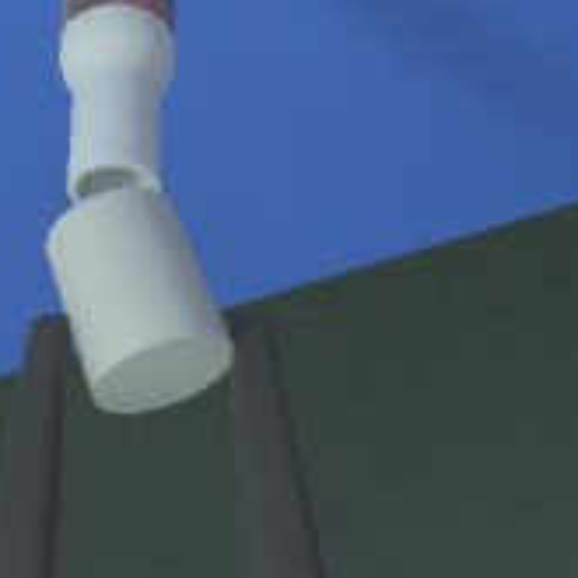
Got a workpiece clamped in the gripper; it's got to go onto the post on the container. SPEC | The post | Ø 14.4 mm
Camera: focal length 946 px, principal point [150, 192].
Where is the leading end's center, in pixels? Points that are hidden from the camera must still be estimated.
[111, 229]
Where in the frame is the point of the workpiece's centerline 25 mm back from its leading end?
[164, 374]
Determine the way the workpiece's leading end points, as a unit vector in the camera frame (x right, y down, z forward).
[-0.31, -0.77, 0.56]
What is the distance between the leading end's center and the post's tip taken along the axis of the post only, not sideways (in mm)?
7 mm
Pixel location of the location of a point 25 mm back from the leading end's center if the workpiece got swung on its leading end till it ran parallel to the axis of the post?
[106, 382]
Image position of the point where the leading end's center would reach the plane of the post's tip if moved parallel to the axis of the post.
[112, 193]
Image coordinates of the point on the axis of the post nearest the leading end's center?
[113, 226]
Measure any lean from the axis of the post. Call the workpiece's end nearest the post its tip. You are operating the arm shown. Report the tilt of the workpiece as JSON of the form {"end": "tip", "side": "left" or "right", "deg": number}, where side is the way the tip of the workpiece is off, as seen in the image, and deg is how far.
{"end": "tip", "side": "left", "deg": 18}
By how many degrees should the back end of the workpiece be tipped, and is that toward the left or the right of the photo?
18°, toward the left.
